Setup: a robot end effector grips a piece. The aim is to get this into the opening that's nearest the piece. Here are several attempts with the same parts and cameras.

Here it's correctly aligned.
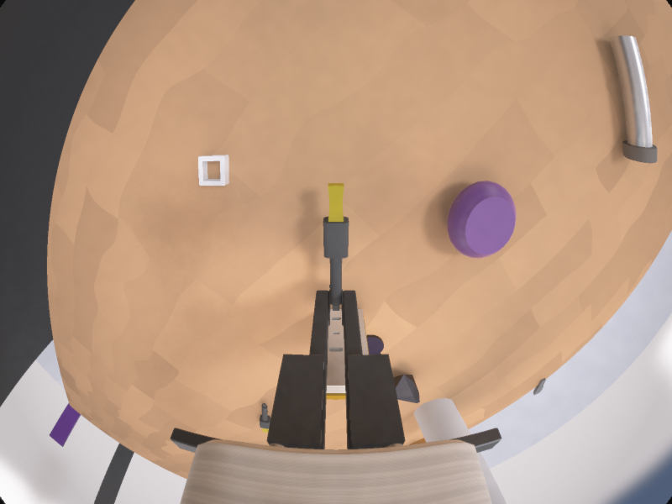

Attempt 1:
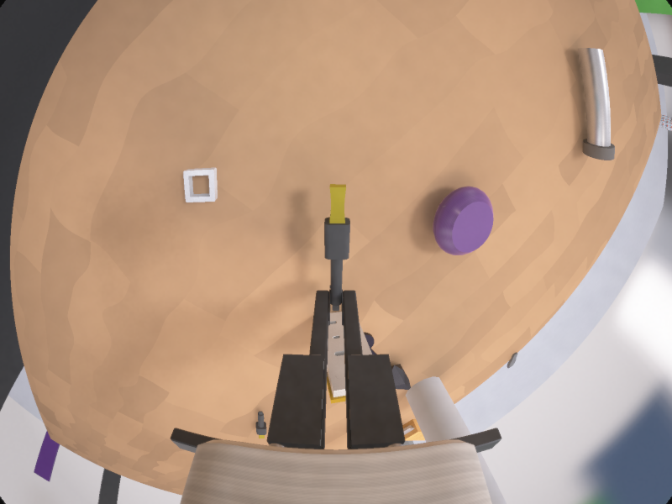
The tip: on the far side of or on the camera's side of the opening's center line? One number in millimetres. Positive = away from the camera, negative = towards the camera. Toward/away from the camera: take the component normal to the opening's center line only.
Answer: -2
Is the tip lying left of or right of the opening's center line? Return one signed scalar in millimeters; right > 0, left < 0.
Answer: -1
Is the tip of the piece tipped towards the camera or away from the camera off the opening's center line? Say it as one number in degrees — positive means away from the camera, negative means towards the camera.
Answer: 0
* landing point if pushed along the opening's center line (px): (335, 339)

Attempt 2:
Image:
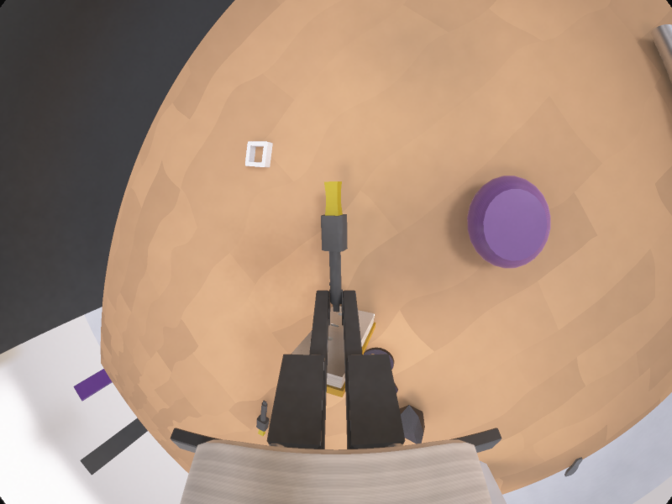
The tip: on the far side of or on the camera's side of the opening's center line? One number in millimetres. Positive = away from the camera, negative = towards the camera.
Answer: 1
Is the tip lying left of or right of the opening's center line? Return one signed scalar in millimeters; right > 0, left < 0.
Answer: 0
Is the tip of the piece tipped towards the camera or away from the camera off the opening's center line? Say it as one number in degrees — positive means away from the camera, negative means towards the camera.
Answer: -2
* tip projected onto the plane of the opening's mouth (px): (335, 324)

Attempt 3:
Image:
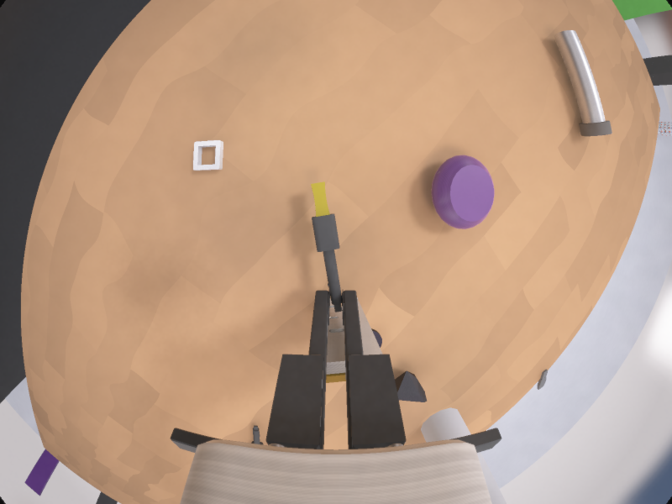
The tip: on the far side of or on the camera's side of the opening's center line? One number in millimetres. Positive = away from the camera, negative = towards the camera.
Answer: -1
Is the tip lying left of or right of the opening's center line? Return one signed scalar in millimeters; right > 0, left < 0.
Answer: 3
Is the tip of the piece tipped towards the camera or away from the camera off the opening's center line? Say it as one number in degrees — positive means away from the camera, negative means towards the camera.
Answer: -5
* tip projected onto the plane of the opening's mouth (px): (338, 318)

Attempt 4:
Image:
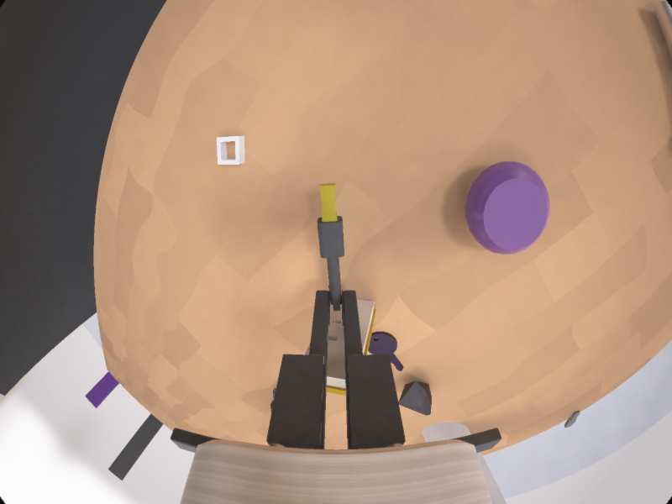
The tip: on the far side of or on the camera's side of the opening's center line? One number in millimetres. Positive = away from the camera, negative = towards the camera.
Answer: 3
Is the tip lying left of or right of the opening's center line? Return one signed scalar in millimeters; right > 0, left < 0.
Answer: 0
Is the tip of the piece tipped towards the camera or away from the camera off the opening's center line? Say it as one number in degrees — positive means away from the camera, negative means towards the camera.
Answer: -1
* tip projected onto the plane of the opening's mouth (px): (337, 318)

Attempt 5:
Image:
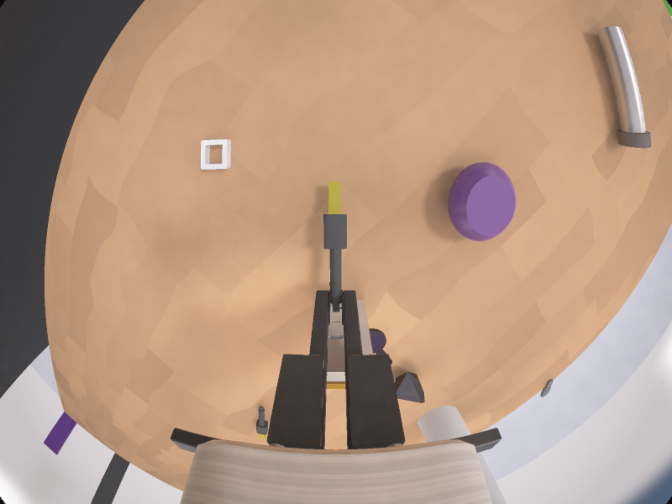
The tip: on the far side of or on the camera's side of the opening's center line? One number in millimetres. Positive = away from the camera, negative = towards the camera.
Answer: -2
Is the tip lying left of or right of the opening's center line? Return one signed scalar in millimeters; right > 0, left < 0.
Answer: 0
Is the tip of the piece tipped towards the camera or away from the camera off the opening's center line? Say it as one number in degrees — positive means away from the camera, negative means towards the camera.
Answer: -14
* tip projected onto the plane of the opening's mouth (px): (336, 323)
